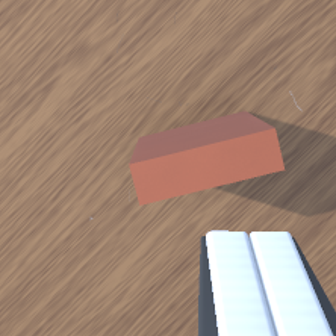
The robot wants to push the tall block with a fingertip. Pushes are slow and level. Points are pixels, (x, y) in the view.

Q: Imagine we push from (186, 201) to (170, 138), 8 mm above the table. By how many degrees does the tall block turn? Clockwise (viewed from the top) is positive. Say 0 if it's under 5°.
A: 38
